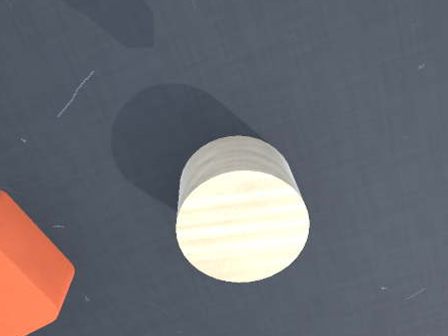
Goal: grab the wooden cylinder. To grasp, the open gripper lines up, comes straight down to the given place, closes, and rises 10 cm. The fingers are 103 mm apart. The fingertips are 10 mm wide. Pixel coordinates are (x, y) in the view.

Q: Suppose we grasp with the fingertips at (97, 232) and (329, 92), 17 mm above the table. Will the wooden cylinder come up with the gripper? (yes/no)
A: no
